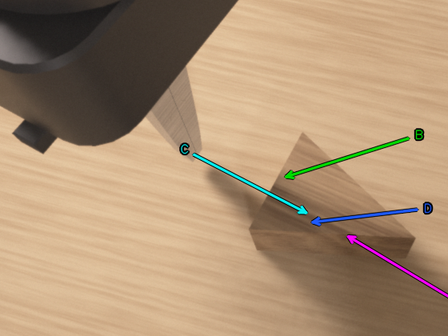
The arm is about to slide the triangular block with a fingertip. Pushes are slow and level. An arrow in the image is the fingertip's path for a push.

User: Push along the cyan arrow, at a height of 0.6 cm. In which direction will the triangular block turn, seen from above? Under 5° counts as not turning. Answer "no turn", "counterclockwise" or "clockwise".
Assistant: no turn
